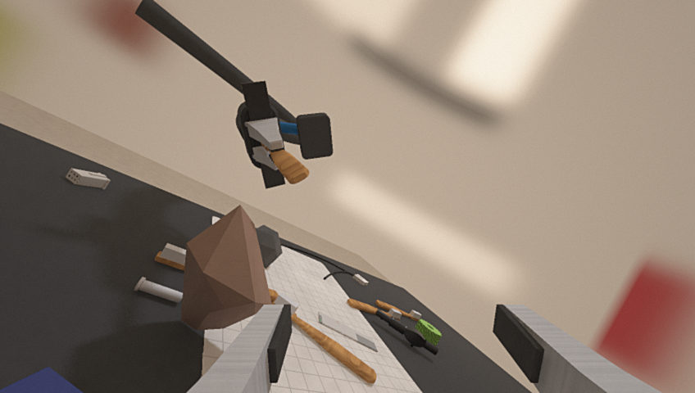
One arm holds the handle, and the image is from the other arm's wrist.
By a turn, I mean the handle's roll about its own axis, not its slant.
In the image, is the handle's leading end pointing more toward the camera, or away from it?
toward
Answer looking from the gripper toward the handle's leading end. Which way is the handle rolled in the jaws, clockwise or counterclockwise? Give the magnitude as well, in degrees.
clockwise, 17 degrees
